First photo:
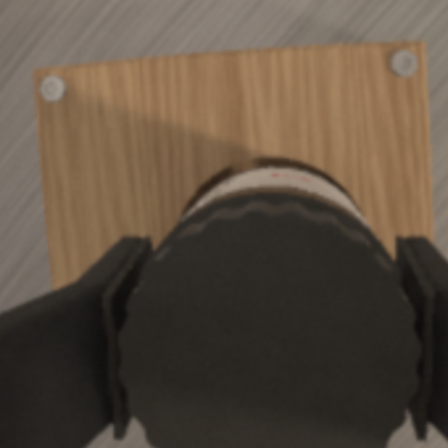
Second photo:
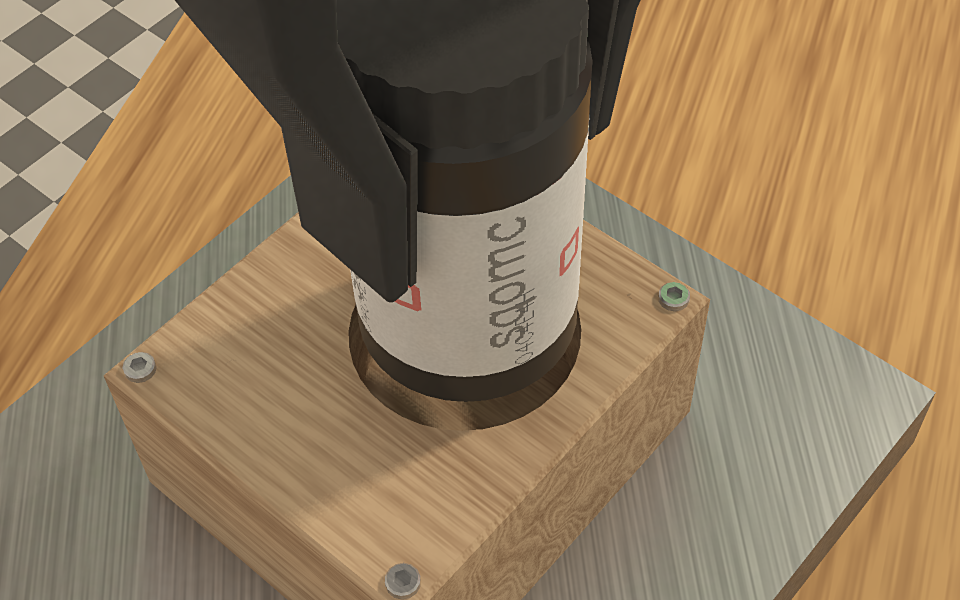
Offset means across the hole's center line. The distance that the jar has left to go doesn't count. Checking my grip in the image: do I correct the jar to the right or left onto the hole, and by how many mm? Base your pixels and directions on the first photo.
Left, 1 mm
